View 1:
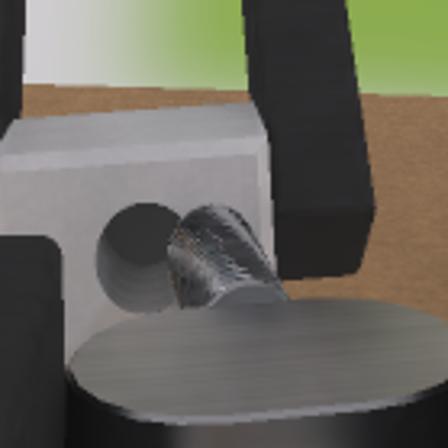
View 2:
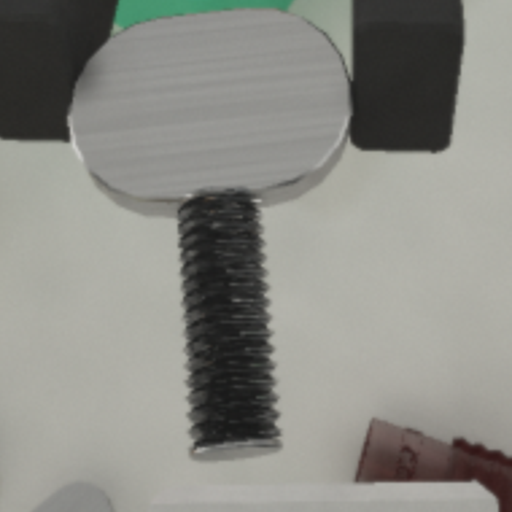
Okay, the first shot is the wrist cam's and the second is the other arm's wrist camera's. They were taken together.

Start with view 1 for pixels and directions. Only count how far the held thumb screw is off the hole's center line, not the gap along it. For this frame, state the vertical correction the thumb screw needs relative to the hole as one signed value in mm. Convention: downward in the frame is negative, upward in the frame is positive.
-1 mm
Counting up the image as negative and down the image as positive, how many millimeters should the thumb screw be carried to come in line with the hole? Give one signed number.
+1 mm
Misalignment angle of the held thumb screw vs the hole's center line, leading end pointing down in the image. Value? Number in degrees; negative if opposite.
-1
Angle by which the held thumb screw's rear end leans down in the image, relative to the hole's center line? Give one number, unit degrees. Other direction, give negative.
1
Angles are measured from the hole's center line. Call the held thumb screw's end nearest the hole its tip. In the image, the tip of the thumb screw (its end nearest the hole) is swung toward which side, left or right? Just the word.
left
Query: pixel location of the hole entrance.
(145, 257)
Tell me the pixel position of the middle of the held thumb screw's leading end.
(210, 251)
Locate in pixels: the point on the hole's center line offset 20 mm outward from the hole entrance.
(142, 335)
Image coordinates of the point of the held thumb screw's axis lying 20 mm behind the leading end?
(247, 335)
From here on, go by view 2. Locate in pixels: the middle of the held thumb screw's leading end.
(236, 454)
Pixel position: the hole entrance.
(308, 489)
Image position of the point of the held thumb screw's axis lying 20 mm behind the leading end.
(219, 210)
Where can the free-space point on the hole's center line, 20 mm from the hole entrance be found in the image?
(304, 237)
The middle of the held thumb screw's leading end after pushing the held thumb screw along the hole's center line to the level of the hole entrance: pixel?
(236, 490)
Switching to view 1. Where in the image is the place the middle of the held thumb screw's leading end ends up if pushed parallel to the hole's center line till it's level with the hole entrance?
(209, 243)
